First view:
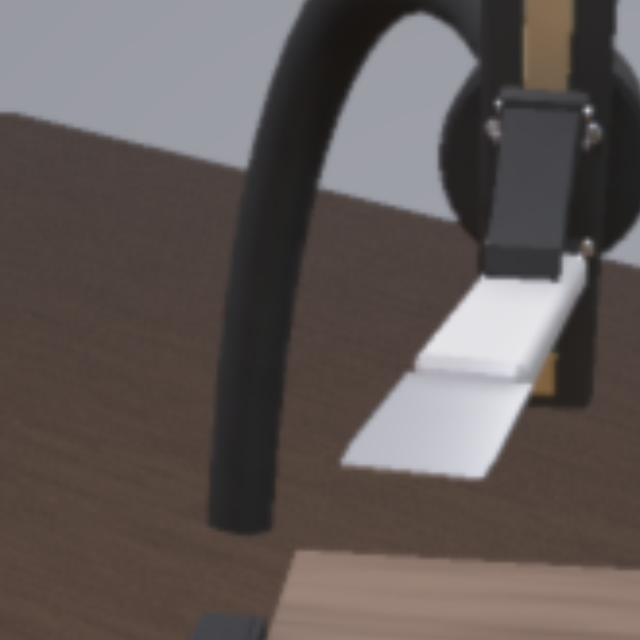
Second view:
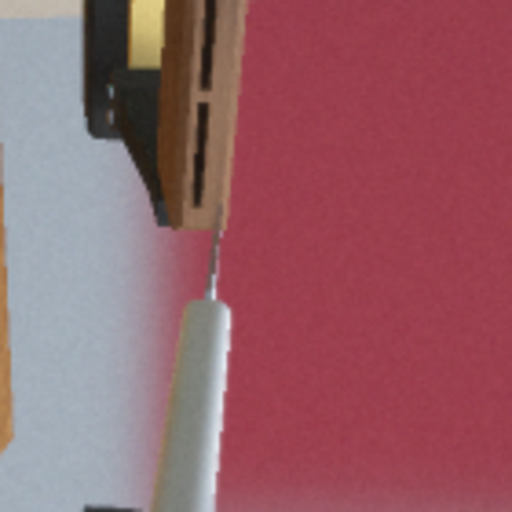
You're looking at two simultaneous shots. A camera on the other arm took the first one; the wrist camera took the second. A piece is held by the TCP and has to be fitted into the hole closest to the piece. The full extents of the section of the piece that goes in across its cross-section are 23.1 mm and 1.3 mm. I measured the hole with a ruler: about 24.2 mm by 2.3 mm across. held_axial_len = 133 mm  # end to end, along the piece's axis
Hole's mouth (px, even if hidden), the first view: [443, 594]
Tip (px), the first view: [411, 472]
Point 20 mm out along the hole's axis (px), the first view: [458, 508]
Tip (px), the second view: [216, 254]
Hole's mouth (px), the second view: [199, 157]
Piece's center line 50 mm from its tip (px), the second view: [201, 368]
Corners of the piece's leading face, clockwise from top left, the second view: [219, 202], [222, 202], [213, 304], [210, 303]
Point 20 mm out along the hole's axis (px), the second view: [212, 199]
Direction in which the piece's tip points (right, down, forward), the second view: [0.07, -0.55, 0.83]
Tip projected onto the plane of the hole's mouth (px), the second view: [198, 191]
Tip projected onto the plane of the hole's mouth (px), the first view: [383, 589]

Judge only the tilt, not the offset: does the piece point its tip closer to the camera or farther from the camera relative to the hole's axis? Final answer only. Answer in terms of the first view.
Closer

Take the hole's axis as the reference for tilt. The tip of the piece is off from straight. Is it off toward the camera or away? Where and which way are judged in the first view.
toward

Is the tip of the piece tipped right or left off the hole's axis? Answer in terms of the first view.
Left

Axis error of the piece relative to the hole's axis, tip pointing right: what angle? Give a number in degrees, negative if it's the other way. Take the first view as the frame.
-8

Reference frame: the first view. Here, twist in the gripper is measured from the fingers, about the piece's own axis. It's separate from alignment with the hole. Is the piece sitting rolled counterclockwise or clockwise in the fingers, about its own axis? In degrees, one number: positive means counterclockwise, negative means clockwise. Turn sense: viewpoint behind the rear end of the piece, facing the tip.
0

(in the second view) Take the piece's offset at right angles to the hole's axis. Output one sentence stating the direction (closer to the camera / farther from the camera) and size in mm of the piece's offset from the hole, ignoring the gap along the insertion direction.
The piece is 7.8 mm farther from the camera.
